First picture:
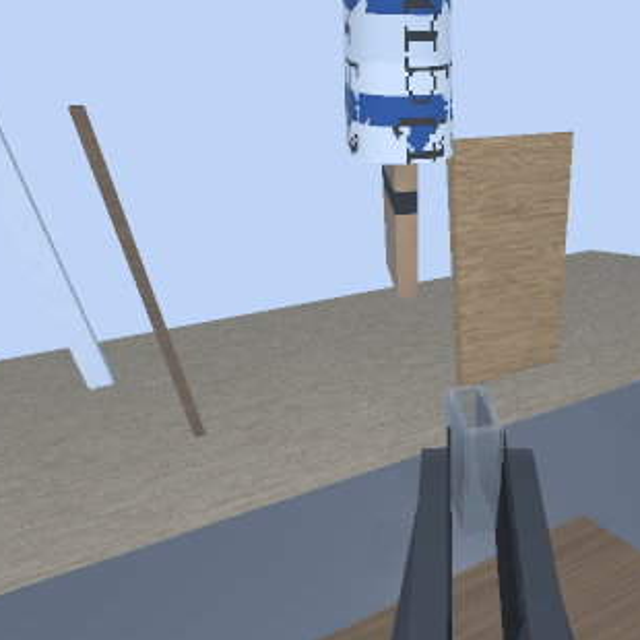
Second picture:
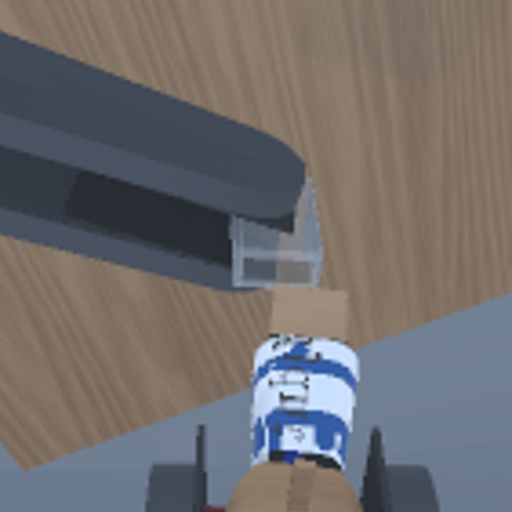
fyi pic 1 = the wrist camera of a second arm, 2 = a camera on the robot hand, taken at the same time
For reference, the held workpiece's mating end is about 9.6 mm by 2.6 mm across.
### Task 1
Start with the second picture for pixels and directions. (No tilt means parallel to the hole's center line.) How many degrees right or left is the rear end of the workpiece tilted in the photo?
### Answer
7.0° left.

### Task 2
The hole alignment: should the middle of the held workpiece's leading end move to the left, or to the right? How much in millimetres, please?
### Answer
Left, 4.2 mm

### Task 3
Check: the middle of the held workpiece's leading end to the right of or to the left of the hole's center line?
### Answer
Right
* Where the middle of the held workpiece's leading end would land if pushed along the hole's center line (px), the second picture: (299, 213)
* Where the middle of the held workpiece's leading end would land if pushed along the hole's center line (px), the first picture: (412, 408)
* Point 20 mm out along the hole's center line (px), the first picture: (475, 282)
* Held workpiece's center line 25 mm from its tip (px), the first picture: (396, 25)
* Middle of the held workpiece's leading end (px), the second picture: (310, 295)
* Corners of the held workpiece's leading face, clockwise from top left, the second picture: (276, 284), (345, 291), (343, 307), (275, 300)

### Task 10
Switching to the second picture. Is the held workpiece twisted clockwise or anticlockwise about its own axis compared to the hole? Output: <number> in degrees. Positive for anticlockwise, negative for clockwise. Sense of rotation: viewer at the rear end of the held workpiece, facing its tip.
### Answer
0.6
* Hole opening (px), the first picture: (473, 406)
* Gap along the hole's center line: 20.7 mm
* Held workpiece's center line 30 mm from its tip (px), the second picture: (298, 463)
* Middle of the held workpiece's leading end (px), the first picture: (401, 280)

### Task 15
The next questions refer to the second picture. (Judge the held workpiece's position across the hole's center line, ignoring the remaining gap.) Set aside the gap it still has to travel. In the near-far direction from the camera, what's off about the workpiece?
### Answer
It's too near the camera.
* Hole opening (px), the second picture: (277, 271)
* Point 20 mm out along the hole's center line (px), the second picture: (285, 352)

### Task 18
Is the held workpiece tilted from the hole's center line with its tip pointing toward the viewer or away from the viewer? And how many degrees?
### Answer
Toward, 1.5°

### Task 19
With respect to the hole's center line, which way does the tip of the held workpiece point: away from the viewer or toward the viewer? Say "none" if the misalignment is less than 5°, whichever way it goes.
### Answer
none

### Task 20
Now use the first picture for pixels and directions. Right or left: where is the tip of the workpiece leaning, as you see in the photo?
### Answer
left

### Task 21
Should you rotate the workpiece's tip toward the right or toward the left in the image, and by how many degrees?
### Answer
Toward the right, 4.1°
